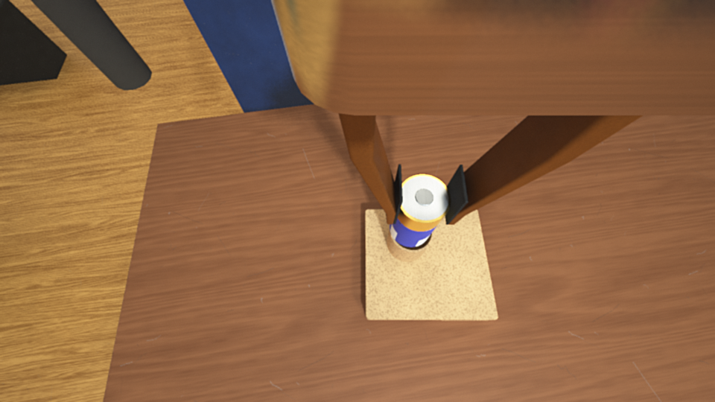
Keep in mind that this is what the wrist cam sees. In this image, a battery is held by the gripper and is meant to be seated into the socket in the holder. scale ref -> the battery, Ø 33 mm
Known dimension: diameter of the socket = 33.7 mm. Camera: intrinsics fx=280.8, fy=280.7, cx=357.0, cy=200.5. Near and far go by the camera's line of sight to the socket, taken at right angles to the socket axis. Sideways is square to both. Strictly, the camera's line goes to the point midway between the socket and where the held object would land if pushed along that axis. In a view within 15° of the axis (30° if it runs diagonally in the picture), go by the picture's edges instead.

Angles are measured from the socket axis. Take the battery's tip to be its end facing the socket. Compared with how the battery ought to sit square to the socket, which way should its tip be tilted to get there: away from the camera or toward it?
Toward it
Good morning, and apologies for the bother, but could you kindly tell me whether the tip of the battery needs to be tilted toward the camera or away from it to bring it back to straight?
Toward
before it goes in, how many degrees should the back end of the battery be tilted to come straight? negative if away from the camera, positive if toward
-2°
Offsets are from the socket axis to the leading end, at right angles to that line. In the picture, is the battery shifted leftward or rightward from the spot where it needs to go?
It's shifted leftward.
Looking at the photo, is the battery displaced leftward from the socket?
Yes
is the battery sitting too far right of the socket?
no
